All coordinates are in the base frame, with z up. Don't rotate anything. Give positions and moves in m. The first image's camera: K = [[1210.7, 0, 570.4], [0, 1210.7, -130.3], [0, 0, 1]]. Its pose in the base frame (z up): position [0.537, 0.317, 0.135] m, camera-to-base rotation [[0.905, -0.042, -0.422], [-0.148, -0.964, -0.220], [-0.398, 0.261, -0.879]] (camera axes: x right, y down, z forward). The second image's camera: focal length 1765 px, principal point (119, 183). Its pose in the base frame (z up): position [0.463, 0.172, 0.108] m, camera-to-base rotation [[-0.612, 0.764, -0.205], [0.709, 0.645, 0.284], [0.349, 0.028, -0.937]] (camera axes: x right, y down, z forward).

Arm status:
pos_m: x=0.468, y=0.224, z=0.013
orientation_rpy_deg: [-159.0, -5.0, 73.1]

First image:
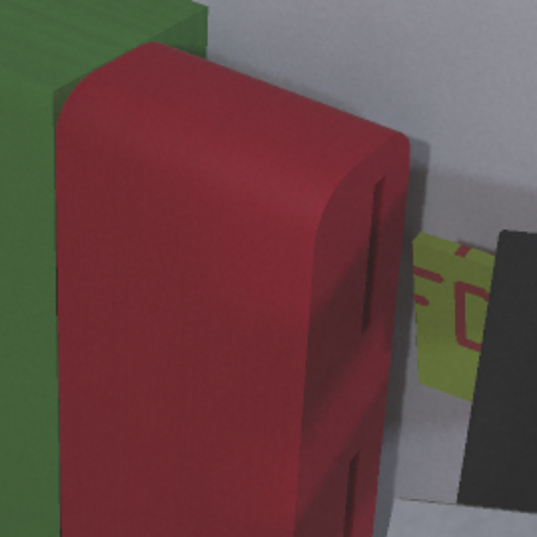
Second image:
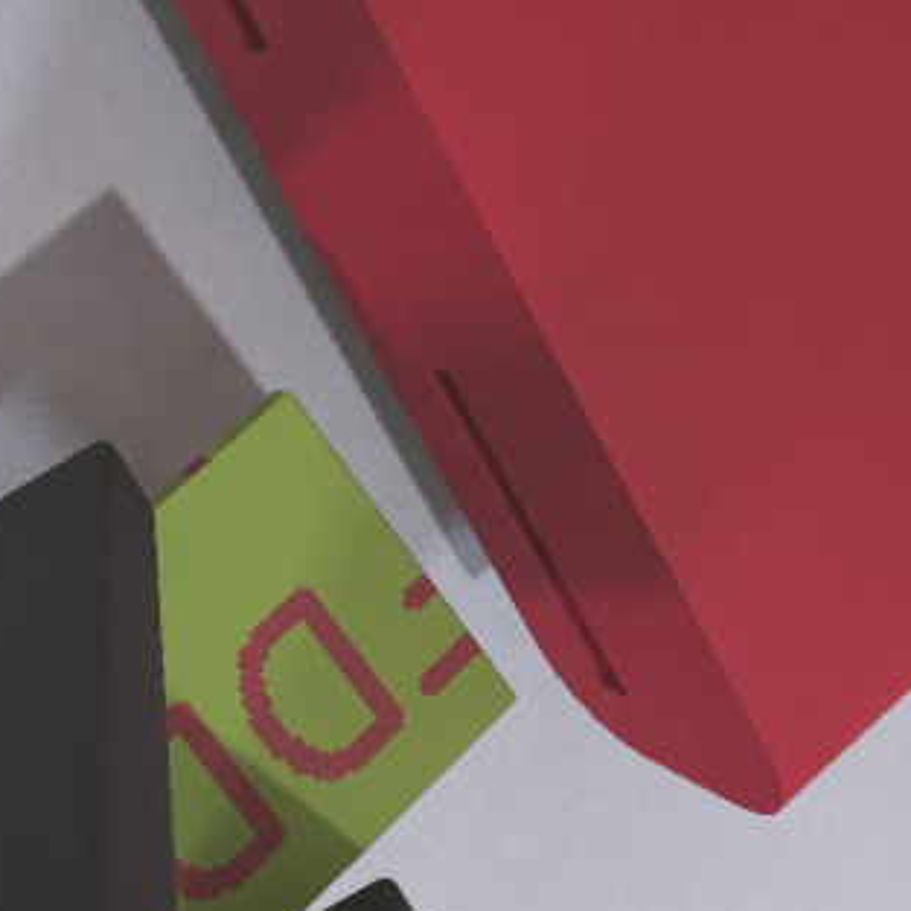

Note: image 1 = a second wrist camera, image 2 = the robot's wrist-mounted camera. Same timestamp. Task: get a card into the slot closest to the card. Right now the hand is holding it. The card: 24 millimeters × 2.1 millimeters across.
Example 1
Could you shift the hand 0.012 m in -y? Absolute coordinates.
x=0.468, y=0.212, z=0.013
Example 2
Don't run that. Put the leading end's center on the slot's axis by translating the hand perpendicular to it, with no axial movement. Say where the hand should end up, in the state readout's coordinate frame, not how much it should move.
x=0.469, y=0.229, z=0.013
